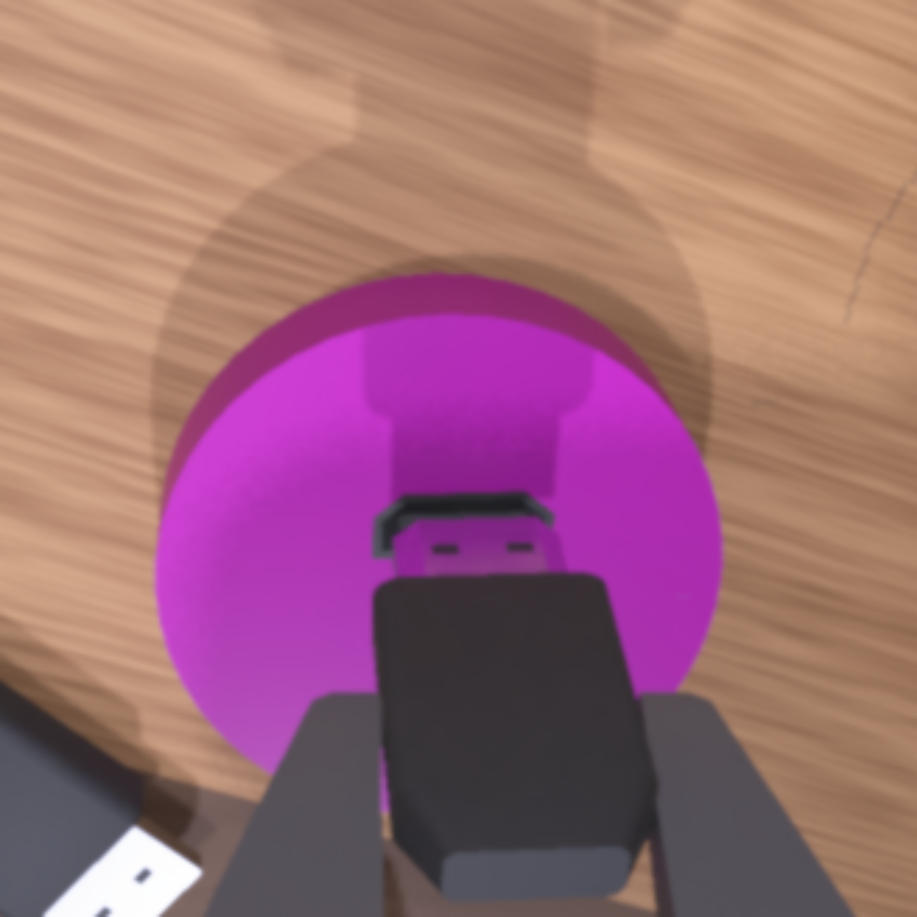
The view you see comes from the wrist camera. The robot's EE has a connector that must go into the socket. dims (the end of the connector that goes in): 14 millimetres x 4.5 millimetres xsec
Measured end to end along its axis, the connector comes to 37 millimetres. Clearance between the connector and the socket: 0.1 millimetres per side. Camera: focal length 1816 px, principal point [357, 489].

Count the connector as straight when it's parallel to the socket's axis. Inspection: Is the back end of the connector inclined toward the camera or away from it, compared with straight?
The back end is inclined 9.6° away from the camera.
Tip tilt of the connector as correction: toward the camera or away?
As correction, the tip should be tilted 9.6° away from the camera.
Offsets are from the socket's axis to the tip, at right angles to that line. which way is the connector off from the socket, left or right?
right
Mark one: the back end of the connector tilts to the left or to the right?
left
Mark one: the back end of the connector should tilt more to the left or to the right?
right
